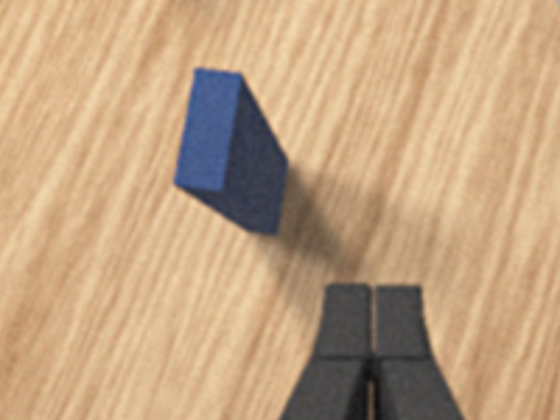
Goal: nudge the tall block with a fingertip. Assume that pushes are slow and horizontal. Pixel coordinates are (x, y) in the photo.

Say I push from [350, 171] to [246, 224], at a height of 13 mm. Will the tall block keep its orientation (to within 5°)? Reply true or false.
false
